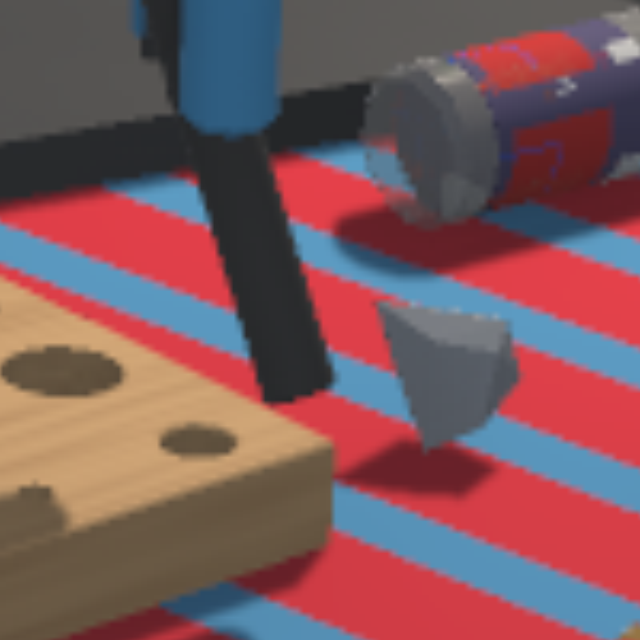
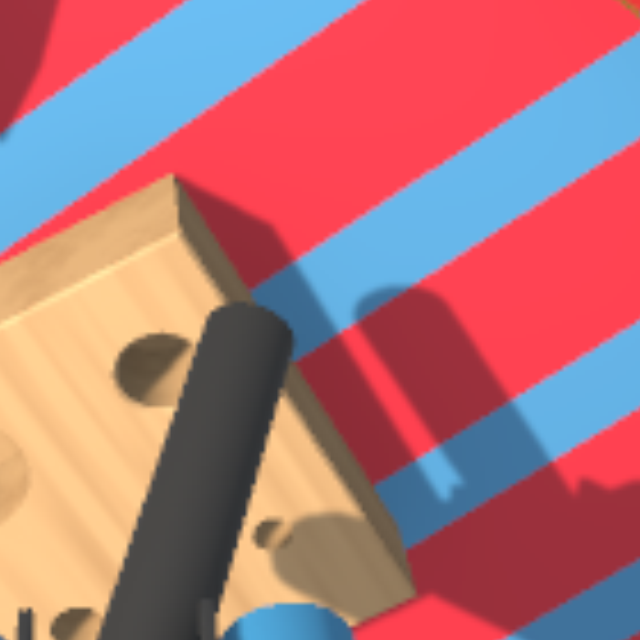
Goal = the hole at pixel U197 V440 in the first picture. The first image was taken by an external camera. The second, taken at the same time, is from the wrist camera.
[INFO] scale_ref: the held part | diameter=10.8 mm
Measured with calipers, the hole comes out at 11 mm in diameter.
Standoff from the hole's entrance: 11 mm
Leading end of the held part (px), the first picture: (300, 394)
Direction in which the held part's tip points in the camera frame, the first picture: [0.29, 0.89, 0.36]
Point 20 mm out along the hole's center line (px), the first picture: (202, 308)
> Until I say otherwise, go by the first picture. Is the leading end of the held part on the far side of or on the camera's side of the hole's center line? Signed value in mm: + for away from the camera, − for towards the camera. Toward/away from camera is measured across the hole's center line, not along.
-7
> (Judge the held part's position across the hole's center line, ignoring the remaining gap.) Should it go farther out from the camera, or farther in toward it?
Farther out from the camera, 7 mm.
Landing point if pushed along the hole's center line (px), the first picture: (297, 465)
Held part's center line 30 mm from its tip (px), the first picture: (237, 184)
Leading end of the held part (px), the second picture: (250, 331)
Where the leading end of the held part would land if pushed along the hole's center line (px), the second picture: (242, 285)
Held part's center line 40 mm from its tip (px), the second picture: (160, 619)
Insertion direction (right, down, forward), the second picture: [-0.12, -0.50, 0.86]
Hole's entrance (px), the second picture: (161, 373)
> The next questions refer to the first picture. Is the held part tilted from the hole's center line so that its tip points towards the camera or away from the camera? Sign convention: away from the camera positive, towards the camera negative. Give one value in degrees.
-14
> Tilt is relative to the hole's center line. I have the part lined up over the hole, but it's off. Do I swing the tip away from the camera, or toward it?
Away from the camera.
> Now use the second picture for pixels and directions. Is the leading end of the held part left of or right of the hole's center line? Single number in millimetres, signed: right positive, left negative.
11
